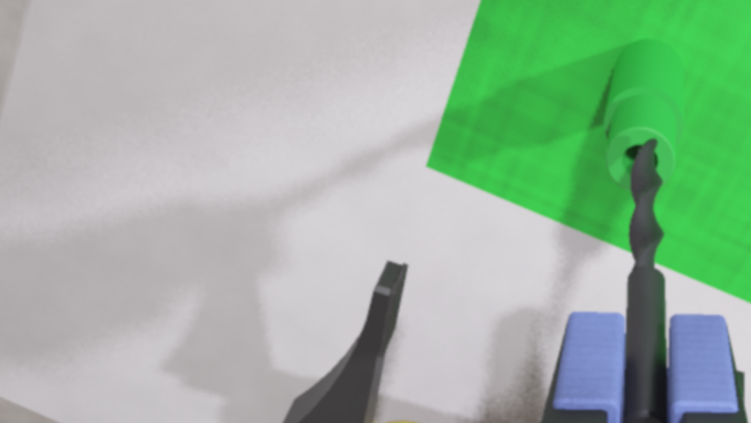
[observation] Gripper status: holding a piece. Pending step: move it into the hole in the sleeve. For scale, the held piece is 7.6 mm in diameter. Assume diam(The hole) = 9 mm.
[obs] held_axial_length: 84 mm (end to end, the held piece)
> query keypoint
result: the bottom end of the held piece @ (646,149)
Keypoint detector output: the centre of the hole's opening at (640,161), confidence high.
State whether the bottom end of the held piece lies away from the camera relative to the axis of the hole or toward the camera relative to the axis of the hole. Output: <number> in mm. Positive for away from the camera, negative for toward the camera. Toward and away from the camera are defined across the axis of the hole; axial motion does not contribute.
-6
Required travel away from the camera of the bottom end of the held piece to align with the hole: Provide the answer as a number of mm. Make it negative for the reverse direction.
6
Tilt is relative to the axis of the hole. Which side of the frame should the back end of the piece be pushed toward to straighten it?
Left
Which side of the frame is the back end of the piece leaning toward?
Right
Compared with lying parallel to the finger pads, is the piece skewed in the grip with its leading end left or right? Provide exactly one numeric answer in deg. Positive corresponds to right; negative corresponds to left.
-0.7
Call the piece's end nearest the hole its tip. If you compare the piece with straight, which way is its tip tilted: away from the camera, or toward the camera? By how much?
Toward the camera, 7.8 degrees
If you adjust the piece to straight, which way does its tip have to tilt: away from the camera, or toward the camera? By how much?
Away from the camera, 7.8 degrees
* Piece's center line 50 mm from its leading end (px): (646,291)
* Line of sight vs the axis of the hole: 25.2°
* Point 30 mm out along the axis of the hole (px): (634,220)
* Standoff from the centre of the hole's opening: 6 mm
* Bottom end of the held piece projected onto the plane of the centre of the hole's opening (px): (647,138)
